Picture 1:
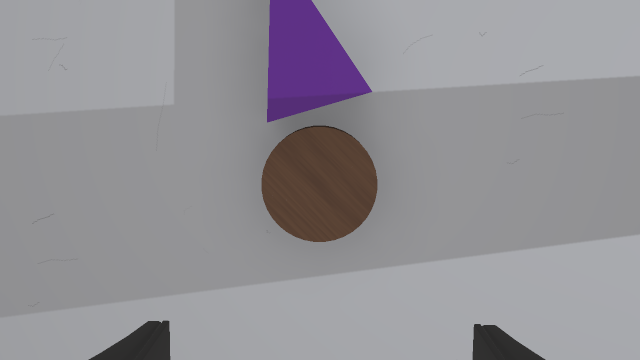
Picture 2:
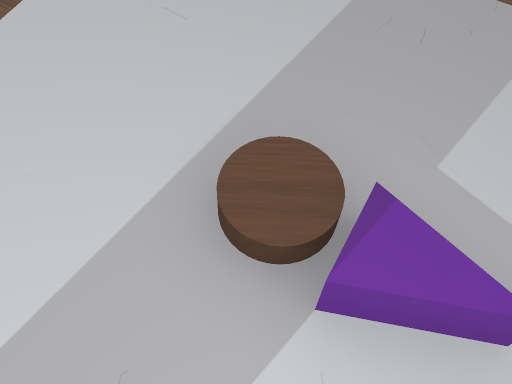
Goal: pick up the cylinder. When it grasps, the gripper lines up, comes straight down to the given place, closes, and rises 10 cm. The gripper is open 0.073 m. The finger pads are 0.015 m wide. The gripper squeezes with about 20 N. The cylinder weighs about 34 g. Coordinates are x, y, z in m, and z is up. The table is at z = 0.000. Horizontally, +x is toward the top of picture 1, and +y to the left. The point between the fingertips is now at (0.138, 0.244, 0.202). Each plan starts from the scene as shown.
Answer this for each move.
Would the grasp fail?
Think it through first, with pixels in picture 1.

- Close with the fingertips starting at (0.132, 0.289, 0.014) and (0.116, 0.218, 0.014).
Open fingertips: (238, 224) and (372, 254)
Their height above the table: 0.014 m
Way in: clear.
The fingers overlap it by 0.006 m from their tips.
They meet a corner or a slope.
That's too steep for friction to hold.
Answer: Yes

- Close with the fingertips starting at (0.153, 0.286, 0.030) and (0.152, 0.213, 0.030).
Open fingertips: (240, 191) and (385, 192)
Their height above the table: 0.030 m
Way in: clear.
Between the pads: nothing. They close 0.010 m short of it.
Answer: Yes
